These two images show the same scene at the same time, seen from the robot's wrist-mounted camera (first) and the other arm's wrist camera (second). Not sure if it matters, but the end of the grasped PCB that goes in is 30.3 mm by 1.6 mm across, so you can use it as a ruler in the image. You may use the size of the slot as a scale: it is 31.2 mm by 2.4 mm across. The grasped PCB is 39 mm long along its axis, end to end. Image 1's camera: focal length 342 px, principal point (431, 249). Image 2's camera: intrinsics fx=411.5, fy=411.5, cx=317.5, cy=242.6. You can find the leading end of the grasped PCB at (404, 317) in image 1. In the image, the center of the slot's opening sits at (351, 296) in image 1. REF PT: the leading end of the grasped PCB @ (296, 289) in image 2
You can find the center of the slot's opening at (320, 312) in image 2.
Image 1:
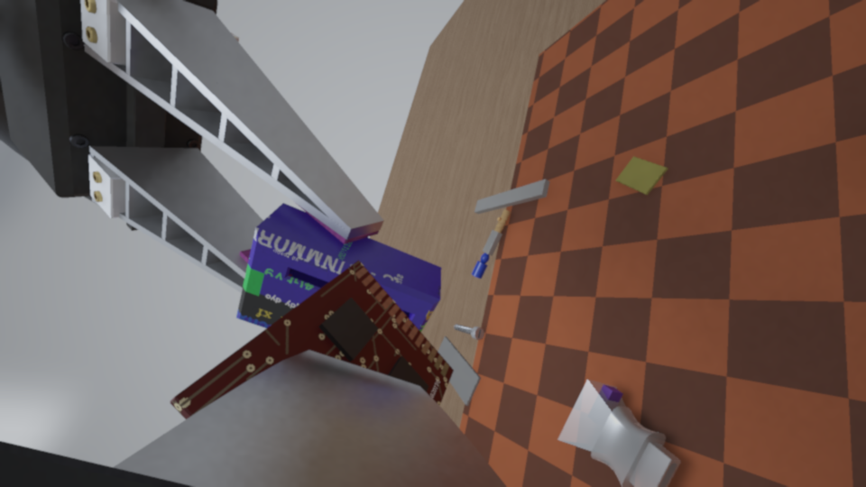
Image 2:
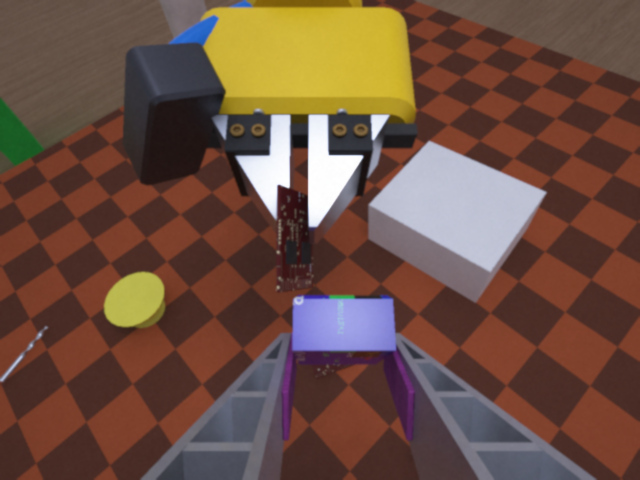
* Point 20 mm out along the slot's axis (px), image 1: (326, 360)
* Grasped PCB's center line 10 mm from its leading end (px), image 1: (383, 345)
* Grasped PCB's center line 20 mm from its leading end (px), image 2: (296, 238)
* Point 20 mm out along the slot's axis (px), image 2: (319, 258)
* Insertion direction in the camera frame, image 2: [0.00, 0.93, -0.36]
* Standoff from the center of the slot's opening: 11.1 mm
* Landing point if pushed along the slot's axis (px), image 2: (295, 318)
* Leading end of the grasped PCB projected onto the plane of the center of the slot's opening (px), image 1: (409, 285)
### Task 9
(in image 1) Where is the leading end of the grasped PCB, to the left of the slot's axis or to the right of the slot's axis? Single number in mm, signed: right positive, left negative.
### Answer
12.7
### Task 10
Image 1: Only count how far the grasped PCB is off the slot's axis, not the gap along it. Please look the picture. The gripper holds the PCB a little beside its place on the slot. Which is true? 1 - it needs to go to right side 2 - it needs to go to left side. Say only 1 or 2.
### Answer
2
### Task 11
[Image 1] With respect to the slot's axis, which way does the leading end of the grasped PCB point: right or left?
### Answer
Right
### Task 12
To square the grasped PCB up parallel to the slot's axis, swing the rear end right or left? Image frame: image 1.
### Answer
Right
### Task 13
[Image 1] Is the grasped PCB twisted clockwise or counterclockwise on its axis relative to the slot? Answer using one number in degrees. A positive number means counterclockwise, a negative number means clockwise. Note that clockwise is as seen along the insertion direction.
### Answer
-21
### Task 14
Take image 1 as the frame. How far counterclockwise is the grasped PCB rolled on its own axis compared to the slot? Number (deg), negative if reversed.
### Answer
-21
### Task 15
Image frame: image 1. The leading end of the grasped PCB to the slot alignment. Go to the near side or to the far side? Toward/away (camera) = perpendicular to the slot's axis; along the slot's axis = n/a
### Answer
Far side
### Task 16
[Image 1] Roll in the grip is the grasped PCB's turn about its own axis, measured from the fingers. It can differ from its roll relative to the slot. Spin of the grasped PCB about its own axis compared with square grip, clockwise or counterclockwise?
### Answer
Clockwise
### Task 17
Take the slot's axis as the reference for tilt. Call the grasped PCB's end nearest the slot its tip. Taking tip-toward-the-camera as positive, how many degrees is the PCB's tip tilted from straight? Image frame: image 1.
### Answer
-3 degrees
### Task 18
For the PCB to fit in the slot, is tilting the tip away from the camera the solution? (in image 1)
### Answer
No
